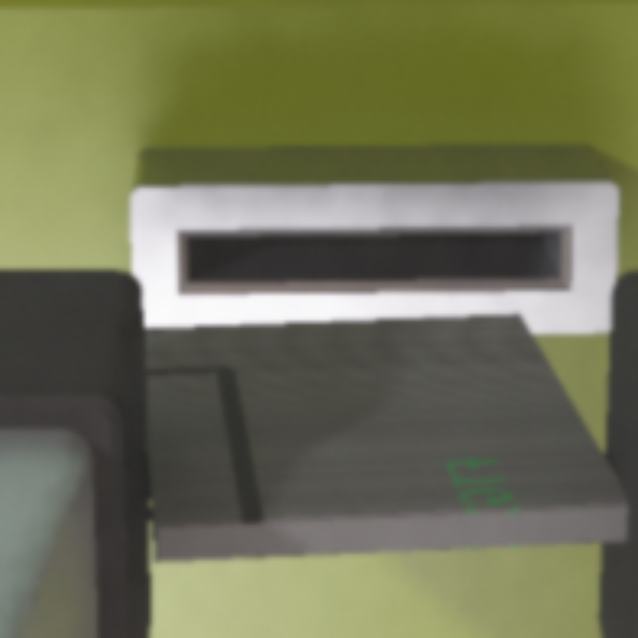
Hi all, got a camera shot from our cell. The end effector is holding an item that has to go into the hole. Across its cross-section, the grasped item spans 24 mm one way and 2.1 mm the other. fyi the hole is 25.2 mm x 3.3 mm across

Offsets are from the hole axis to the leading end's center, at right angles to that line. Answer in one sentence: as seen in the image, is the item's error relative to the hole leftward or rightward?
Its error is leftward.
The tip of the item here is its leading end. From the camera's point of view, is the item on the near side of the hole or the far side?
The far side.
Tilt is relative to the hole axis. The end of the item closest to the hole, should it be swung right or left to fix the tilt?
It should be swung right.
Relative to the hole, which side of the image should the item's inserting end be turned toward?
Right
